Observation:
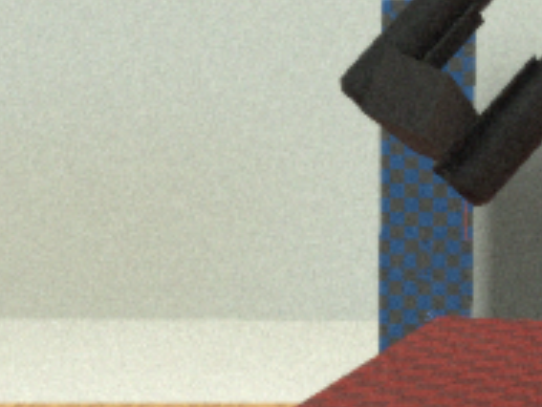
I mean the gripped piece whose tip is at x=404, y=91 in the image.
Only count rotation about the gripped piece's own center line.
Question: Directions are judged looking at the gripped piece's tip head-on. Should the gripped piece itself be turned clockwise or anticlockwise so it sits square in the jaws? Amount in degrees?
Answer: Clockwise, 18°

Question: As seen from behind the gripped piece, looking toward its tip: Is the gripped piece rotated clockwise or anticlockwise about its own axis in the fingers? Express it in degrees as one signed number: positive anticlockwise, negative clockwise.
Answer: -18

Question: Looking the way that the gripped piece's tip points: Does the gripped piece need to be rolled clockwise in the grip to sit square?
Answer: No
